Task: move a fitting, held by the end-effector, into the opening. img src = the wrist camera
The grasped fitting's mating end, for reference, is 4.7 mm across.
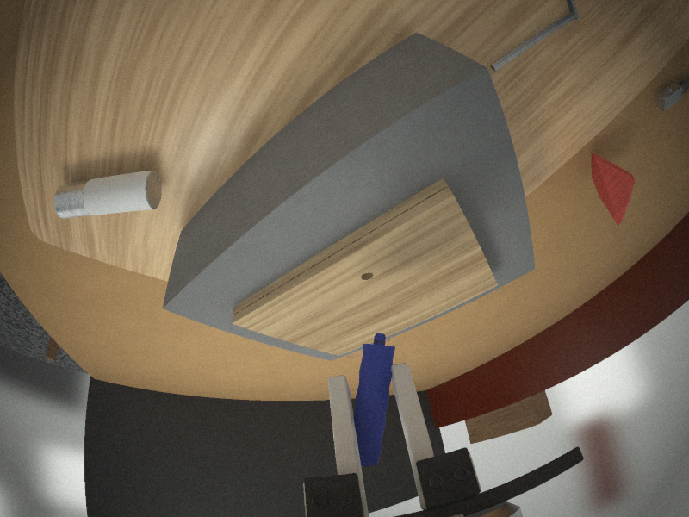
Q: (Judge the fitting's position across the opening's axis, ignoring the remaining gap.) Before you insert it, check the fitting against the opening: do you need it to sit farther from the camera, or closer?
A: Closer

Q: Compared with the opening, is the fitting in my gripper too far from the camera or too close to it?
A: It's too far from the camera.

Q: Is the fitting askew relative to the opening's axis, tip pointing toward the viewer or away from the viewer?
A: toward

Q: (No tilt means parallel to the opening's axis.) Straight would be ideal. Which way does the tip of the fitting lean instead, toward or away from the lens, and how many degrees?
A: Toward the lens, 16°

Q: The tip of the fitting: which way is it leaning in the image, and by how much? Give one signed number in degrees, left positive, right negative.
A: -19°

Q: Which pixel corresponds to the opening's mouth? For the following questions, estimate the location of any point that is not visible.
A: x=367, y=276

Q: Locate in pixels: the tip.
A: x=380, y=333

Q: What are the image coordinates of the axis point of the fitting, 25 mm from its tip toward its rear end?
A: x=372, y=394

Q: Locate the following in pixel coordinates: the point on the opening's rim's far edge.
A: x=367, y=279

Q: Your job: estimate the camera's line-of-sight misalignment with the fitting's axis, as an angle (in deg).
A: 85

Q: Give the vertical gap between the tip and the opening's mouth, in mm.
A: 22.4

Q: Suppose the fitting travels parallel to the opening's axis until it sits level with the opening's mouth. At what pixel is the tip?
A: x=369, y=287
